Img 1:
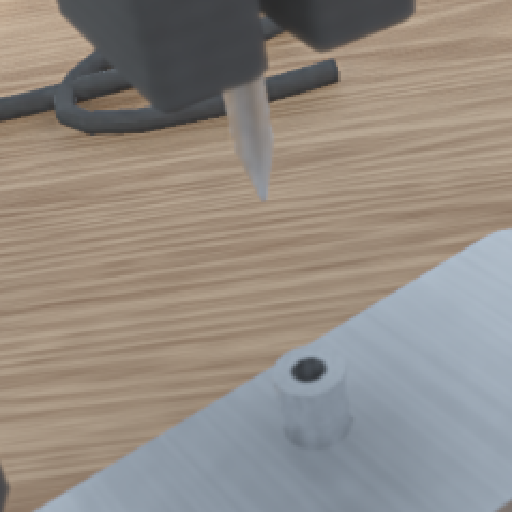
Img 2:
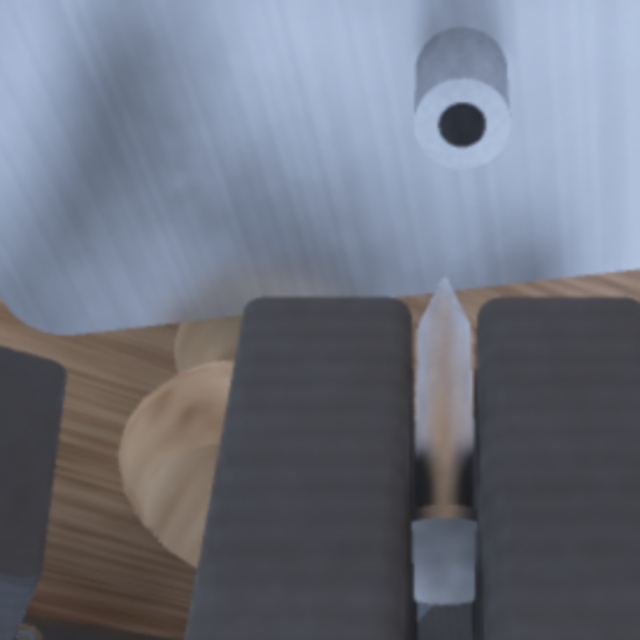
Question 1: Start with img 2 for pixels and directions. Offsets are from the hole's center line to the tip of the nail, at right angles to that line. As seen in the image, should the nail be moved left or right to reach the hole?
Right
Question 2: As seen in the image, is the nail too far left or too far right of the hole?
Too far left
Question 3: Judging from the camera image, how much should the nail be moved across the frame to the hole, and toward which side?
1.6 mm toward the right
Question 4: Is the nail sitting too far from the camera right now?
No
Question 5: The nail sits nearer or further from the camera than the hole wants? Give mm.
Nearer, 0.7 mm.
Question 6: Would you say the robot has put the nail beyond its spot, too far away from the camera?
No
